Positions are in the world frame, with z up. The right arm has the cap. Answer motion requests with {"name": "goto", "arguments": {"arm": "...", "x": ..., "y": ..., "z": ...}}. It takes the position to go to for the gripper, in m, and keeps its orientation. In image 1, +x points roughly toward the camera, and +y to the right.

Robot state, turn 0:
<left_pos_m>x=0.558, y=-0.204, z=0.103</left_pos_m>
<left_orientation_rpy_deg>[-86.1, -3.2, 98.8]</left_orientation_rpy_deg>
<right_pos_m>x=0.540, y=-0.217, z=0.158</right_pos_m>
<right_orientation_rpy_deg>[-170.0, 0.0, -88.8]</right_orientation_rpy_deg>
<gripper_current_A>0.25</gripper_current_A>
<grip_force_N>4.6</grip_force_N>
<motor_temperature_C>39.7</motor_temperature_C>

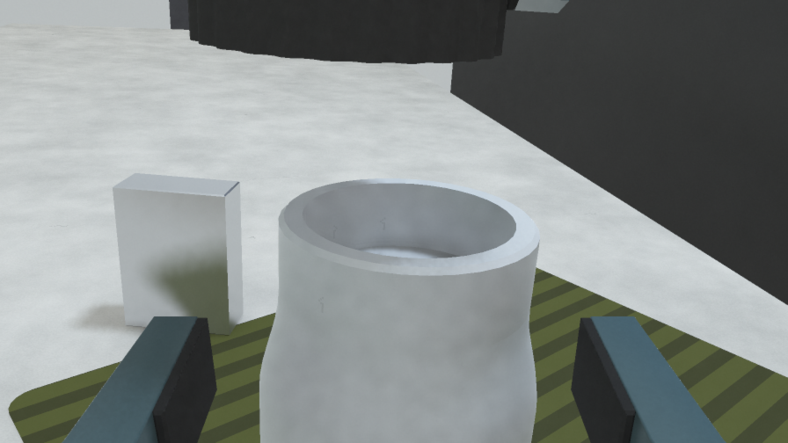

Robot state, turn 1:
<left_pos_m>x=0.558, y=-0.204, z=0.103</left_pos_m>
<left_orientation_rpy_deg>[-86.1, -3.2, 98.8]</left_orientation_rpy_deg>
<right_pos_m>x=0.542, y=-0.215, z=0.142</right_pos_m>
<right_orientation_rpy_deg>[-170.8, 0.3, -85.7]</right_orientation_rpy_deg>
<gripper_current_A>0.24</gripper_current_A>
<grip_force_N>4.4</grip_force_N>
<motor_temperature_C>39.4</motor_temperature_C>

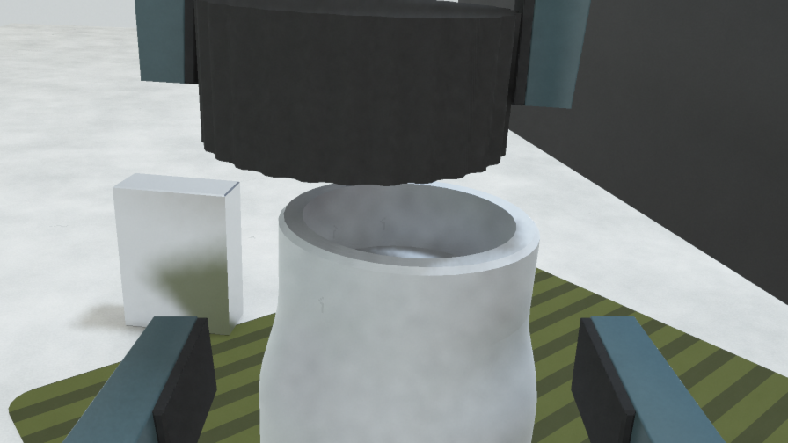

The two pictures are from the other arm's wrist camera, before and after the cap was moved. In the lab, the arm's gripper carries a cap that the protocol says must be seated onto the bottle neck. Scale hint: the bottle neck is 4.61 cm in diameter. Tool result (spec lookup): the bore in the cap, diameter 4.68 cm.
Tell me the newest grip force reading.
4.4 N
